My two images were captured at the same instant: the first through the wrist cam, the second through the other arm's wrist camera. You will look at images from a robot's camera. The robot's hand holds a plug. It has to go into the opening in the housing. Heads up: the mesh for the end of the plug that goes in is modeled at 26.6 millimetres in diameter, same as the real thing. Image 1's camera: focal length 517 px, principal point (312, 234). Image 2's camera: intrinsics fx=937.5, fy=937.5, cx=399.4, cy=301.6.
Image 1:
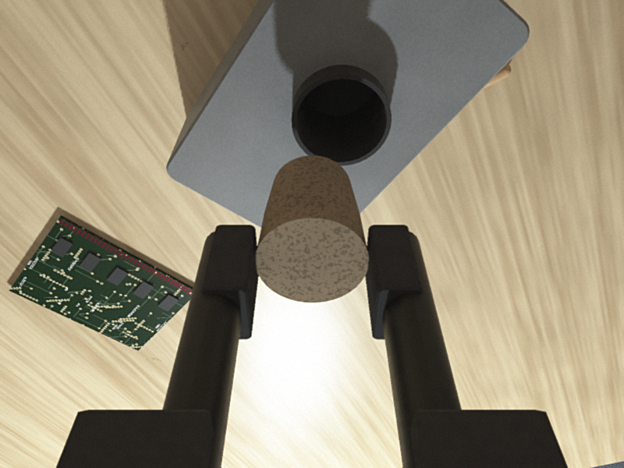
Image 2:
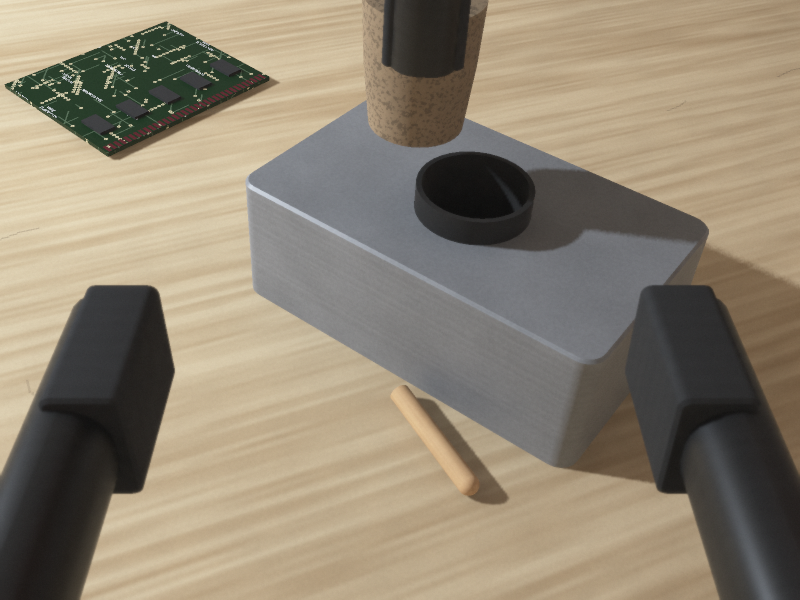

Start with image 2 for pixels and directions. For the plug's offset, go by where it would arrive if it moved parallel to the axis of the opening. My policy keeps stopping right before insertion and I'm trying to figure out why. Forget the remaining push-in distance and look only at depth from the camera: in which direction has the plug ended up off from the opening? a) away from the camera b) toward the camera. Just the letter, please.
a
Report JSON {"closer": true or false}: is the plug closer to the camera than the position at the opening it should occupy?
{"closer": false}
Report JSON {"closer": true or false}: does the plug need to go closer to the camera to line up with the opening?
{"closer": true}
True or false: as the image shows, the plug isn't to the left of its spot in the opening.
False
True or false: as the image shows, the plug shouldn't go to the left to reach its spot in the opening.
True
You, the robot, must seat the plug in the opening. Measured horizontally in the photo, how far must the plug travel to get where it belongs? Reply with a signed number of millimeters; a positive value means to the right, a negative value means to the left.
+16.4 mm
